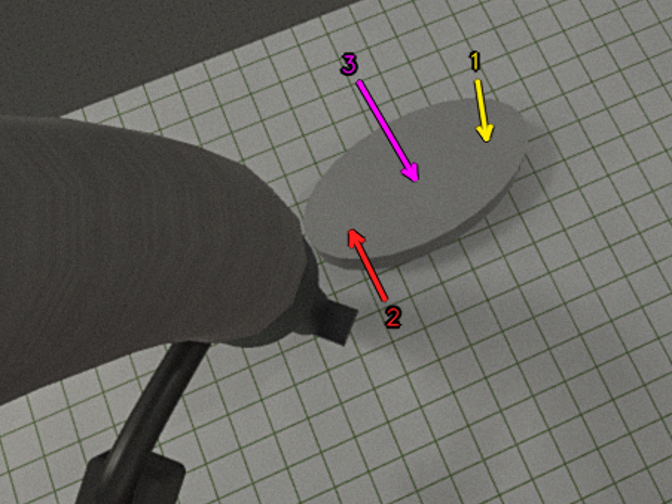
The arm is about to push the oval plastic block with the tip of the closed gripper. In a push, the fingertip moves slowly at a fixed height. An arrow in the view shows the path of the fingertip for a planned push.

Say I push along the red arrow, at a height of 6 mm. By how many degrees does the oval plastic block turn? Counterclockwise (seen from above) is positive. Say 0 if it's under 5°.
-22
